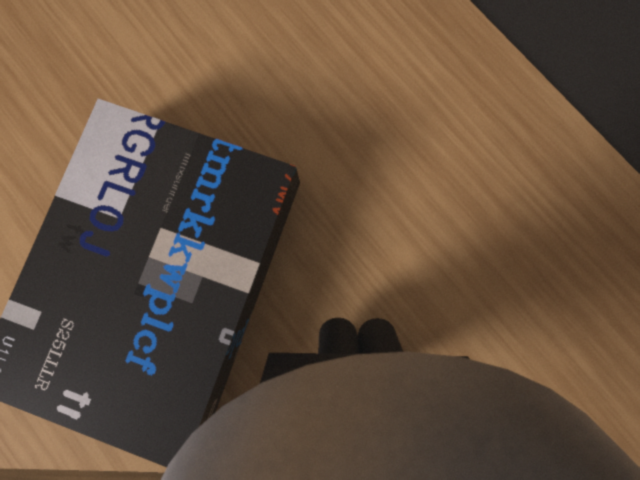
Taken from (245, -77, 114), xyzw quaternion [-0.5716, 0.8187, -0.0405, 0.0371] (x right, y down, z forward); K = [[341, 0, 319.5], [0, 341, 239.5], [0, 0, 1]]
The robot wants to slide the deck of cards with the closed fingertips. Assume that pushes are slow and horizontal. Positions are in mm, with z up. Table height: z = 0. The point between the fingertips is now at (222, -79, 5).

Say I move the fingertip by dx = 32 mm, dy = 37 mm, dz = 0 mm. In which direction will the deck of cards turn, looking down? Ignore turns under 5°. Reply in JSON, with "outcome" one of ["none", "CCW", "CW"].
{"outcome": "none"}
